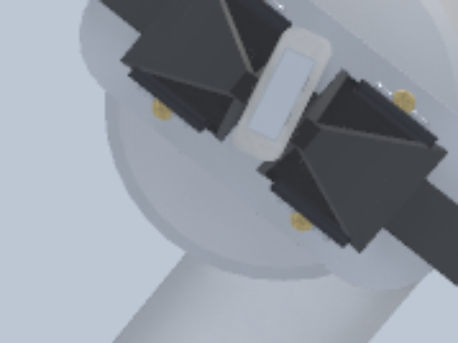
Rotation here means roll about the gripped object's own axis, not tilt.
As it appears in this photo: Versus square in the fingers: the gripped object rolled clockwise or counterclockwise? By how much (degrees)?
14° counterclockwise
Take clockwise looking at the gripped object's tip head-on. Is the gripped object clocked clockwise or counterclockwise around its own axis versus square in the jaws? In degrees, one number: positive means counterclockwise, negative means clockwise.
+14
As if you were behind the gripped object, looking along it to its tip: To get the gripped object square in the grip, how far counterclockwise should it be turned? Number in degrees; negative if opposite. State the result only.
+14
